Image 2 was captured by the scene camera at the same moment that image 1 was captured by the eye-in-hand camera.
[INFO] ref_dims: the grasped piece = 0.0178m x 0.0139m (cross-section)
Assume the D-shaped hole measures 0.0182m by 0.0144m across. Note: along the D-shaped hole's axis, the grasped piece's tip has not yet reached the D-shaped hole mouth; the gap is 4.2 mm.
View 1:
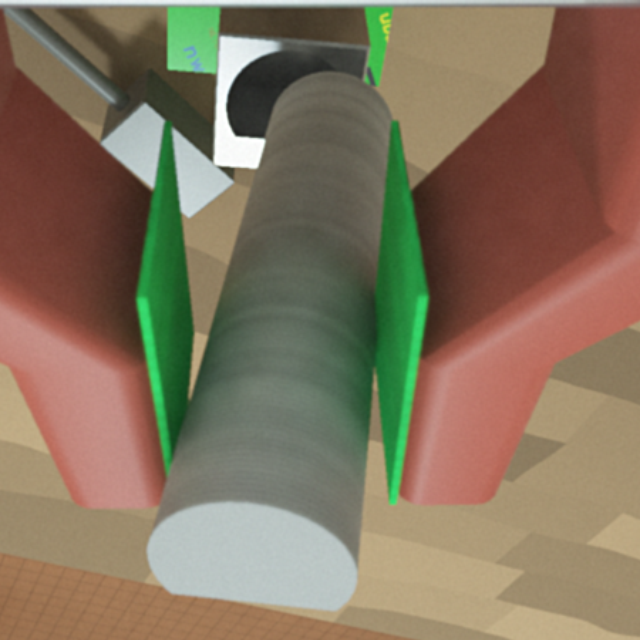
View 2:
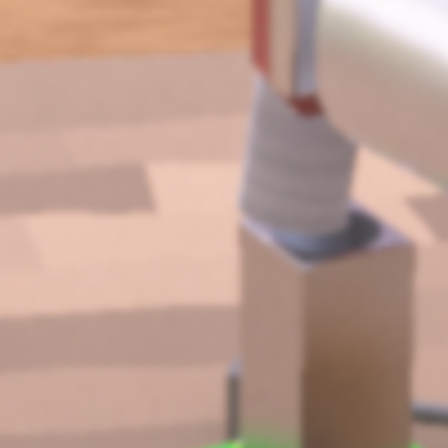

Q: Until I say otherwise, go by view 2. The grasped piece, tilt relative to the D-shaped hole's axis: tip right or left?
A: Left
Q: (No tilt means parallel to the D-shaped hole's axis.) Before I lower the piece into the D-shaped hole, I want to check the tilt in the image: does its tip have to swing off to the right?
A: Yes
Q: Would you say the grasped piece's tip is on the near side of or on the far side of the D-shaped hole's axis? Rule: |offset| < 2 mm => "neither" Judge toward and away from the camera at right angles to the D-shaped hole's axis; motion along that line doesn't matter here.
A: Near side
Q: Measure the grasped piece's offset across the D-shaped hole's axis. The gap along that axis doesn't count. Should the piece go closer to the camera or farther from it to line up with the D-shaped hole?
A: Farther
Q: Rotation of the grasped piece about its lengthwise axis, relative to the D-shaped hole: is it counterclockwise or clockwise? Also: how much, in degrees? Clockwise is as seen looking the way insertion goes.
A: Counterclockwise, 5°
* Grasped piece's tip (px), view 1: [331, 131]
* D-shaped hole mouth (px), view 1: [287, 109]
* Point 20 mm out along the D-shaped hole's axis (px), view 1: [290, 191]
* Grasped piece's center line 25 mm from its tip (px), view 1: [313, 232]
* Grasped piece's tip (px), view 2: [291, 211]
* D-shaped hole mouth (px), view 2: [327, 229]
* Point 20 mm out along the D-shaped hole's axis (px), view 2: [328, 114]
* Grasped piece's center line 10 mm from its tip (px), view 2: [301, 154]
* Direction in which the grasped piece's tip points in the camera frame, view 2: [-0.18, 0.90, 0.41]
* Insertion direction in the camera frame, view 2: [-0.04, 0.89, 0.45]
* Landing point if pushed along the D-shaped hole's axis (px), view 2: [291, 236]
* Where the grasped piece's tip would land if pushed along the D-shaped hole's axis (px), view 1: [330, 115]
